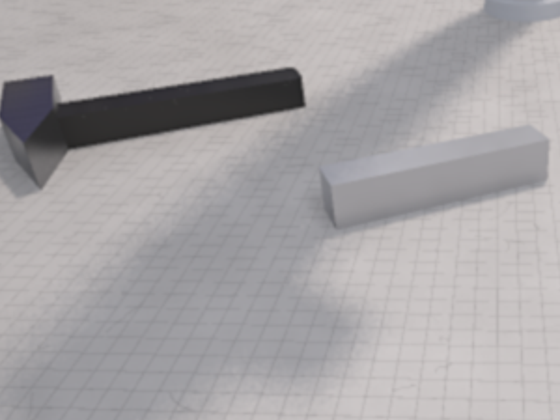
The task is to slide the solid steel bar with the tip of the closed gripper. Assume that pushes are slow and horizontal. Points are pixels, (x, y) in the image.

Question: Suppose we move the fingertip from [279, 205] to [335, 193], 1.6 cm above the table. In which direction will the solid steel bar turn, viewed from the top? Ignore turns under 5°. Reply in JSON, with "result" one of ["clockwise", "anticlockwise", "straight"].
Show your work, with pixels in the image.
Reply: In the image, it goes mostly right.
The center of mass is at [439, 173].
The push's line passes through the center of mass.
Pushing right, through the center of mass, slides it with almost no turn.
Answer: {"result": "straight"}
